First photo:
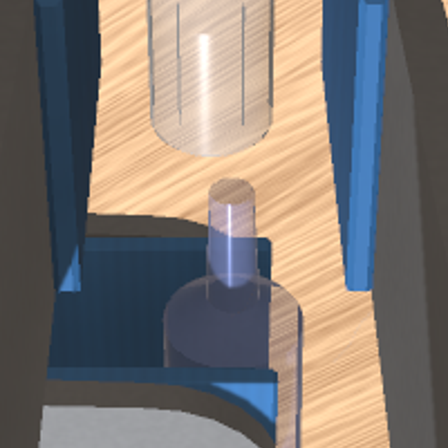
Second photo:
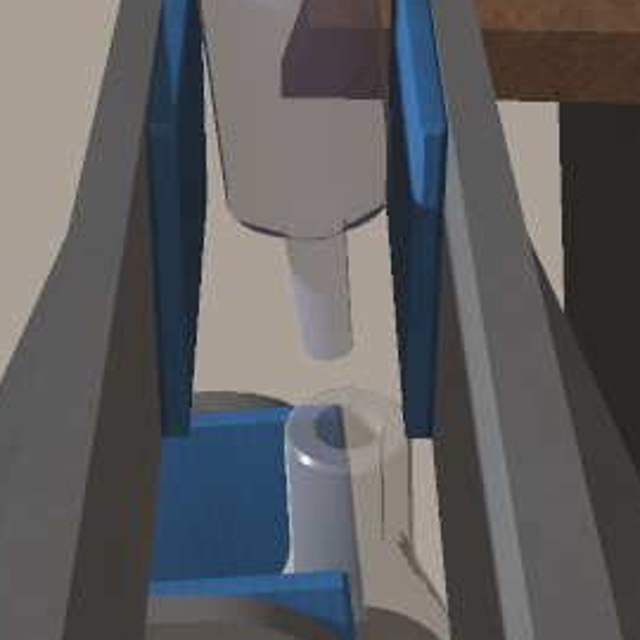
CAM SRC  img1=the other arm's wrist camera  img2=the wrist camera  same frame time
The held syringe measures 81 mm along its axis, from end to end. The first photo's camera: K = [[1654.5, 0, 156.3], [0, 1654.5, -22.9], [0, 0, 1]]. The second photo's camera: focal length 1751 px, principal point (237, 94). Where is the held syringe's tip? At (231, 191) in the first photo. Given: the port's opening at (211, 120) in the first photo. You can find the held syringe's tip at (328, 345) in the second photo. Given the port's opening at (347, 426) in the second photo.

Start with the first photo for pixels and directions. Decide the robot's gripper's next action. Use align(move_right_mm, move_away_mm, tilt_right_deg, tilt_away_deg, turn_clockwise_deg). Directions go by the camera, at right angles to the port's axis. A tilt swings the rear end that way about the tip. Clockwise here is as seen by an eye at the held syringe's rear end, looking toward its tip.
align(-1.7, 1.3, -1, 3, 0)
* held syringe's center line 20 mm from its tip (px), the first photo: (233, 360)
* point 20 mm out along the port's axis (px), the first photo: (212, 287)
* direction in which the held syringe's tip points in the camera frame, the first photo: [-0.03, -0.86, -0.51]
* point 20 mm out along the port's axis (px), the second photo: (340, 222)
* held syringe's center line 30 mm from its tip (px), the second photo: (289, 13)
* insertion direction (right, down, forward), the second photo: [0.06, 0.86, 0.50]
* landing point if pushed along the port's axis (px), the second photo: (331, 412)
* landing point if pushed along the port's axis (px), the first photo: (231, 129)
